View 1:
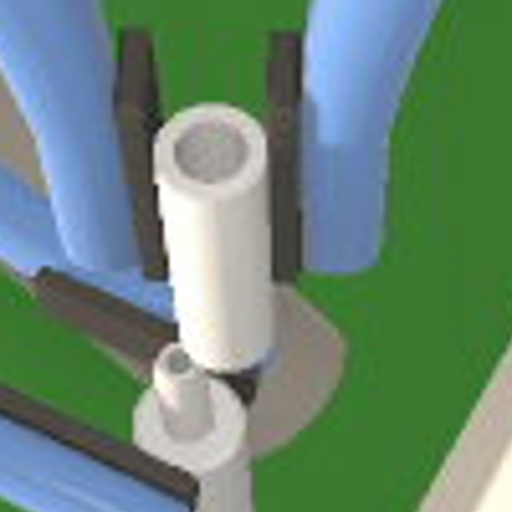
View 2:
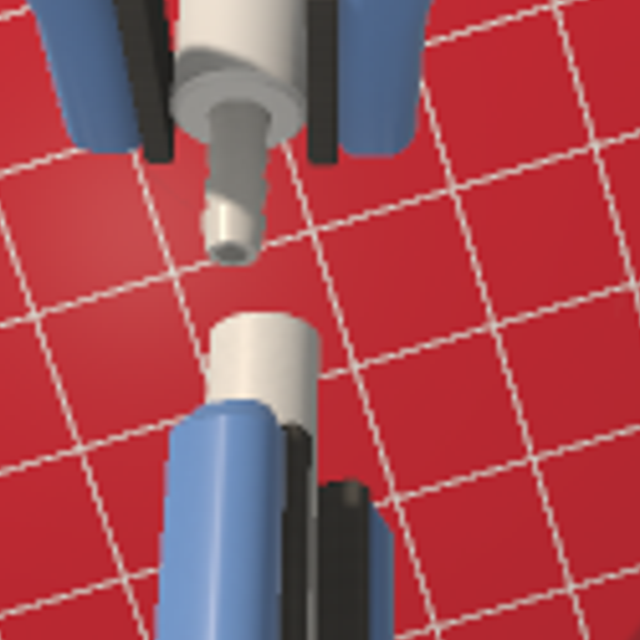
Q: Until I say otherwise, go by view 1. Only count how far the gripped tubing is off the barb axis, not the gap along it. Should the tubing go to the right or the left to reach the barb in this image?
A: The left
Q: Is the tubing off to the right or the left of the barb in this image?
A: The right
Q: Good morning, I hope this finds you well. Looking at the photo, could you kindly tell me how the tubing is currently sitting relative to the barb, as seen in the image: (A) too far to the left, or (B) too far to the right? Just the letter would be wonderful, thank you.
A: B
